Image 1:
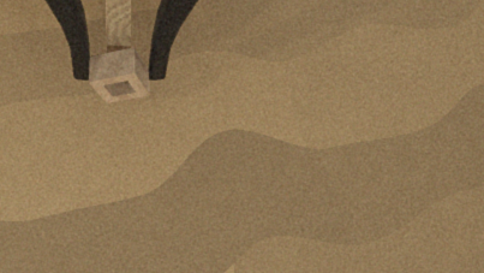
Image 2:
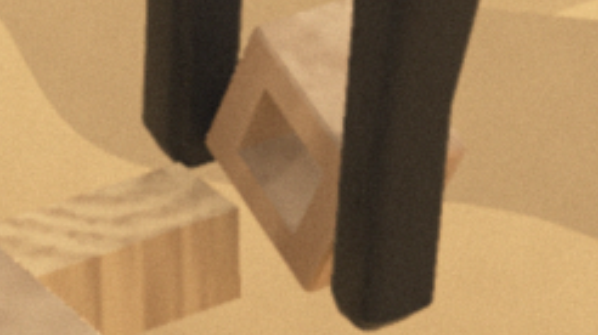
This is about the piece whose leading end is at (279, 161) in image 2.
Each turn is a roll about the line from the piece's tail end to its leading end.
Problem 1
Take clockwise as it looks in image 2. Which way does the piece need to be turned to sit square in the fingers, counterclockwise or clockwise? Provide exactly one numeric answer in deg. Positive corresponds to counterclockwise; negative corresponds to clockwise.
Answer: 22
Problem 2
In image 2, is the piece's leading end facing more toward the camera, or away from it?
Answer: toward
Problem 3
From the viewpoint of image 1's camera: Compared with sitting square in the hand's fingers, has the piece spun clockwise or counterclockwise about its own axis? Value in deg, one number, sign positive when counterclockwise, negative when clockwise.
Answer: 22
